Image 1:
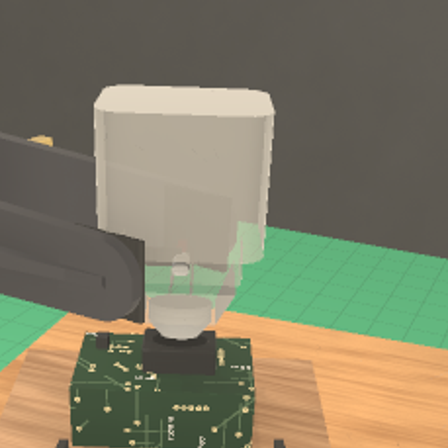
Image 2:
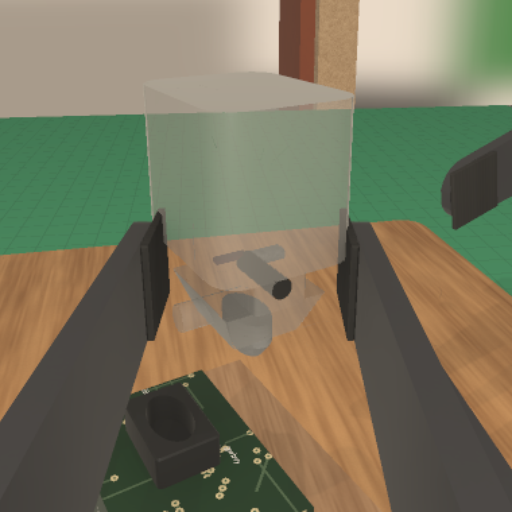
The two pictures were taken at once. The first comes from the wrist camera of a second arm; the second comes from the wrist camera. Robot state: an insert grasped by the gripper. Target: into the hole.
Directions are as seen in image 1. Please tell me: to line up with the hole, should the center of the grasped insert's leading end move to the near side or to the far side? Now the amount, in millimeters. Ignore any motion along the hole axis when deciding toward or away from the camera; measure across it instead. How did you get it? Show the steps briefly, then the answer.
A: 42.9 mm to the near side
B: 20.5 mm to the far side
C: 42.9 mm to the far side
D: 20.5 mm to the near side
Image 1: tip at (179, 334), hole at (179, 339)
Image 2: tip at (246, 344), hole at (169, 417)
Let g be the gap along the axis, d the offset away from image 1's camera, and s the offset to the right in image 1
s ≈ 0.0 mm
In image 1 it looks 1.5 mm out along the axis: 0.89 g + 0.45 d = 1.5
In image 2 it looks 19.1 mm across the axis (right is positive): -0.93 d - 0.36 s = 19.1
Solving: g = 12.1 mm, d = -20.5 mm
Answer: B
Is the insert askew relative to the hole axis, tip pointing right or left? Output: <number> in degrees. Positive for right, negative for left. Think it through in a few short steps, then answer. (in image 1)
Tip at (179, 334)
50 mm back along its center line: (184, 148)
If it were straight, that would be at (184, 148)
The difference has a component of 0.7 px left
At about 4.13 px/mm, that's 0.7 / 4.13 = 0.2 mm
Its upper end leans asin(0.2 / 50) = 0° that way
Answer: 0
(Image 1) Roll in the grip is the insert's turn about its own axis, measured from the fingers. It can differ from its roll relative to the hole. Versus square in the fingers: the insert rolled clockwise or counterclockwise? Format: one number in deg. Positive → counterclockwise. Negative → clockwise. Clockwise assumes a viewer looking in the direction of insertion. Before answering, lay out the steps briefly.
Across its tip, its midline runs from (161, 333) to (198, 334)
Square in the fingers, that would run from (164, 329) to (195, 339)
So it's rolled about 31° counterclockwise
Answer: +31
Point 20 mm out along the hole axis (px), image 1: (181, 278)
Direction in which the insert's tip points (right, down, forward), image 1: [-0.03, 0.85, 0.53]
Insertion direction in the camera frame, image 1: [-0.03, 0.85, 0.53]
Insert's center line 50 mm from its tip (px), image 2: (243, 141)
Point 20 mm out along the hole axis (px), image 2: (164, 341)
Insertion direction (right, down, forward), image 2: [0.00, 0.95, 0.32]
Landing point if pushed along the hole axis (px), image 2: (247, 387)
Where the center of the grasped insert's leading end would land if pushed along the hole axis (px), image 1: (178, 372)
